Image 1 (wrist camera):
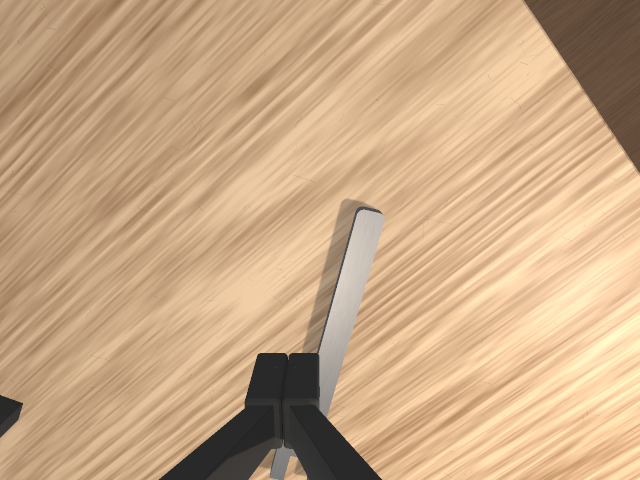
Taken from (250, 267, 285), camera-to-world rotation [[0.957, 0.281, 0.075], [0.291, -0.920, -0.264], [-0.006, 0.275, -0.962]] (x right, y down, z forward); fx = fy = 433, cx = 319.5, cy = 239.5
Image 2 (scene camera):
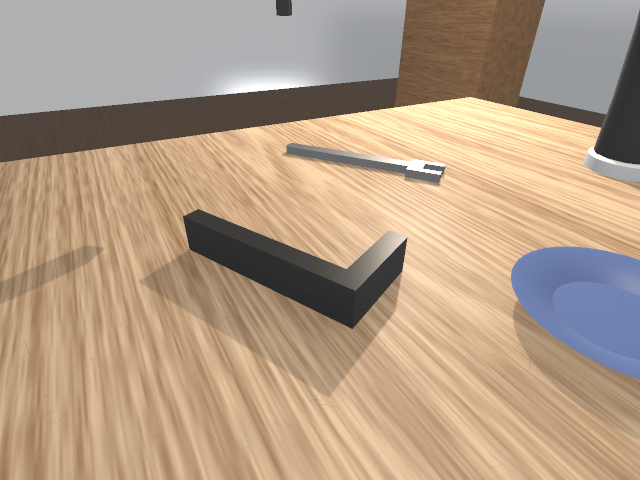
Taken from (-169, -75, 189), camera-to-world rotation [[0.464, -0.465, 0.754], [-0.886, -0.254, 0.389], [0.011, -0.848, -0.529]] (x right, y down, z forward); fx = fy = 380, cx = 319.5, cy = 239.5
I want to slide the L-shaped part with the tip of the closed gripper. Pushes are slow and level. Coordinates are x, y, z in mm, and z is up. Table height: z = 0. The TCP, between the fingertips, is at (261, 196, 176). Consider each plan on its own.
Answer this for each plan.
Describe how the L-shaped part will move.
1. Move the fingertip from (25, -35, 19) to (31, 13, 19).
It slides along with almost no turn.
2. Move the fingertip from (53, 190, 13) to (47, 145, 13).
It slides along with almost no turn.
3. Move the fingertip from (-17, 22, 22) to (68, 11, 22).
It slides, and turns counterclockwise by about 35° (seen from above).
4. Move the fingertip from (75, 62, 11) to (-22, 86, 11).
It slides, and turns counterclockwise by about 30° (seen from above).
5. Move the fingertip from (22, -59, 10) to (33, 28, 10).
It slides along with almost no turn.
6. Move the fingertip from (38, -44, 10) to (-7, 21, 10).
It slides, and turns clockwise by about 20° (seen from above).
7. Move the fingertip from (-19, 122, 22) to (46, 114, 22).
It slides, and turns clockwise by about 15° (seen from above).
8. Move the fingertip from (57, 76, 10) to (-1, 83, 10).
It slides, and turns counterclockwise by about 30° (seen from above).
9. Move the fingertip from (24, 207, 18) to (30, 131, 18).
It slides along with almost no turn.
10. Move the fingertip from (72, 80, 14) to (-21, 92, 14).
It slides, and turns counterclockwise by about 40° (seen from above).
